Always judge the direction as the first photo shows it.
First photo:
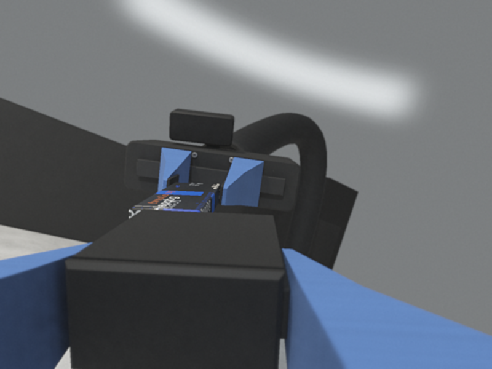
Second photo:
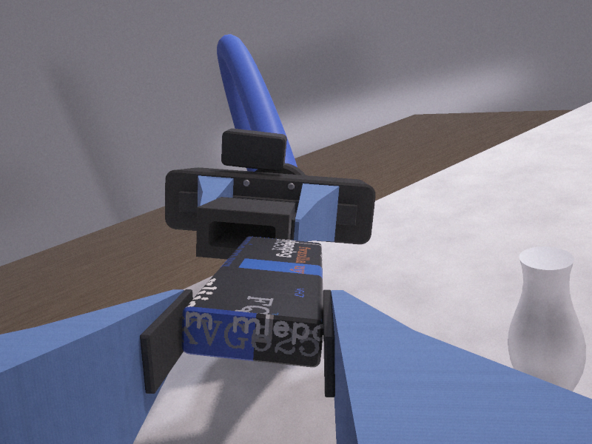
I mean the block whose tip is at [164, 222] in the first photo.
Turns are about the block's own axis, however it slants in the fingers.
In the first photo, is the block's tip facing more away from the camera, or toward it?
toward

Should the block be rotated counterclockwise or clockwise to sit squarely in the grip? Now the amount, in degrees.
6° clockwise
